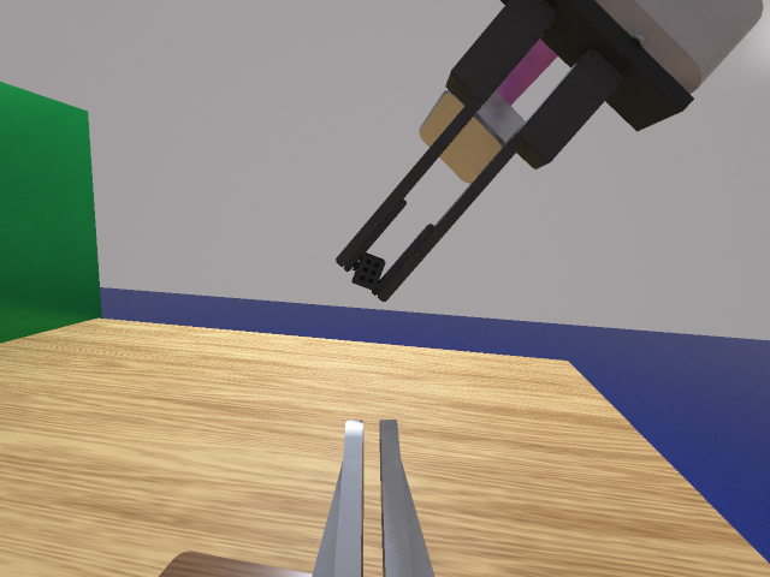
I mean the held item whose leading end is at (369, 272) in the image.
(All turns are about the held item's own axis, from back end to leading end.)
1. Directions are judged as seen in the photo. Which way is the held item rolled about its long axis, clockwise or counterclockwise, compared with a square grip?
counterclockwise
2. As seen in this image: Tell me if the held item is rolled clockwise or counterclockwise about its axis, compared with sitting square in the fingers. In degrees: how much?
counterclockwise, 20°
